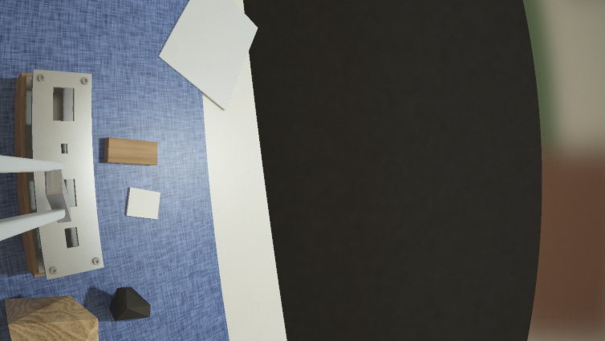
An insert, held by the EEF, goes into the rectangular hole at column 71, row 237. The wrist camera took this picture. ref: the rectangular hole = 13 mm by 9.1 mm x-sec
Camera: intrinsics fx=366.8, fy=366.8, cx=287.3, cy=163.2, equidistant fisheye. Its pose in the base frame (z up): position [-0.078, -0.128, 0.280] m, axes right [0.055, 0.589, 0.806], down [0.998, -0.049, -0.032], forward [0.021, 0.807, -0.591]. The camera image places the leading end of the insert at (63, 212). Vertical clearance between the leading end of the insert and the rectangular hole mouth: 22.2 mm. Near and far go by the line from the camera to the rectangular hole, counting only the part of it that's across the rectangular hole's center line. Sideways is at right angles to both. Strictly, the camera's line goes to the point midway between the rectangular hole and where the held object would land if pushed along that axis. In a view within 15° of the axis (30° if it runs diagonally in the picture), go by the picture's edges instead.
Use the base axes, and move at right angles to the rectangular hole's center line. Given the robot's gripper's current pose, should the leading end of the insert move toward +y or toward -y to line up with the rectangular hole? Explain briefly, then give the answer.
Move toward the bottom of the picture ≈ 13.2 mm, along [0.91, -0.41, 0.00]
Move away from the viewer ≈ 18.2 mm, along [0.41, 0.91, 0.00]
y: 13.2 × -0.41 + 18.2 × 0.91 = 11.2 mm
Final answer: +y

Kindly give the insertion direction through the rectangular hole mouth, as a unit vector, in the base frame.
[0.00, 0.00, -1.00]

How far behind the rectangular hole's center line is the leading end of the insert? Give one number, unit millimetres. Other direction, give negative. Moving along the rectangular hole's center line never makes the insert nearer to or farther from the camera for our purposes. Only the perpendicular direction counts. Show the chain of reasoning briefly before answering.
Tip at (63, 212), rectangular hole at (71, 237)
Gap along the axis ≈ 22.2 mm
Pushed straight in, it lands at (53, 209)
Its miss has a component of 25.5 px toward the viewer
Scale that way ≈ 1.4 px/mm
Offset = 25.5 / 1.4 = 18.2 mm
Final answer: -18.2

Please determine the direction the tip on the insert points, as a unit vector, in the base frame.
[0.44, 0.36, -0.82]

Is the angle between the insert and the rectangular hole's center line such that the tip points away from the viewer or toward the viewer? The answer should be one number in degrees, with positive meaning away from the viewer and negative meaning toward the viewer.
32

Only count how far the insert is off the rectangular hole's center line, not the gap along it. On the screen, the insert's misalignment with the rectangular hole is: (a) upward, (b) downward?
(a) upward

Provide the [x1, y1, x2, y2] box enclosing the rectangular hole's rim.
[64, 226, 79, 248]

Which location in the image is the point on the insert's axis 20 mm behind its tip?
(59, 200)

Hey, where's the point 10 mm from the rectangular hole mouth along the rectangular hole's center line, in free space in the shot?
(77, 239)

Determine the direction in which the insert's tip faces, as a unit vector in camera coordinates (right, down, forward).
[-0.43, 0.45, 0.79]

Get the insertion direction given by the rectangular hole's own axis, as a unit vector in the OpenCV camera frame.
[-0.81, 0.03, 0.59]

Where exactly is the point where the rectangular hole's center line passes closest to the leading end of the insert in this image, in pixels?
(84, 242)

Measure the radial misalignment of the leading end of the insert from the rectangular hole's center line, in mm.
22.5 mm
